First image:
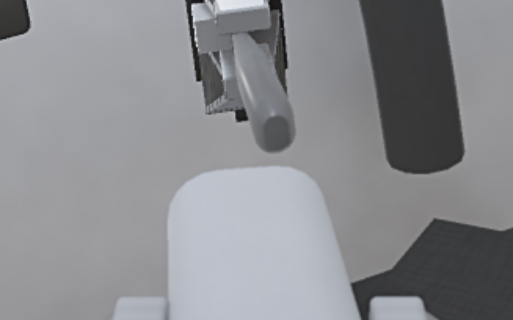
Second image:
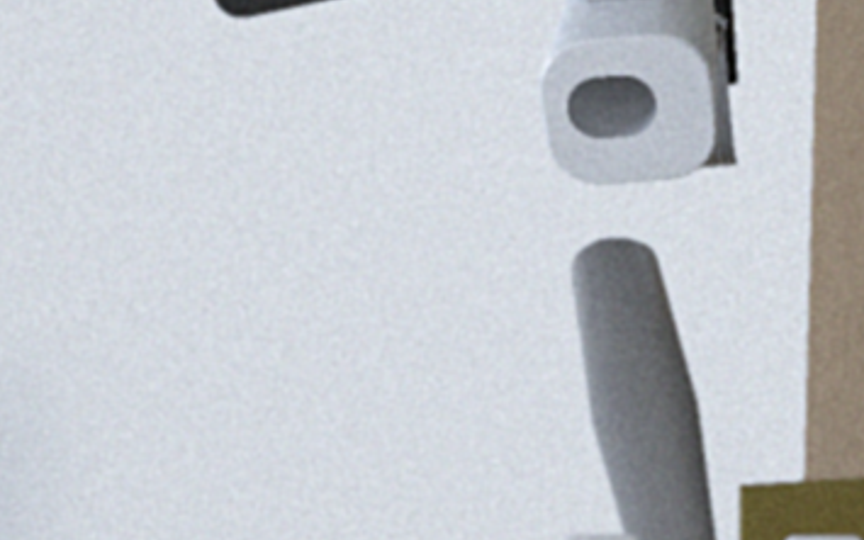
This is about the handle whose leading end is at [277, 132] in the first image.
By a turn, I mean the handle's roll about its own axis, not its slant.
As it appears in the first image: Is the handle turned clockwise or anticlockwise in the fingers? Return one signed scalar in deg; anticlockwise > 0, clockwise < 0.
0
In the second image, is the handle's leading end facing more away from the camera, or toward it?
Away
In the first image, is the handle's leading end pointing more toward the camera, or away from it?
Toward
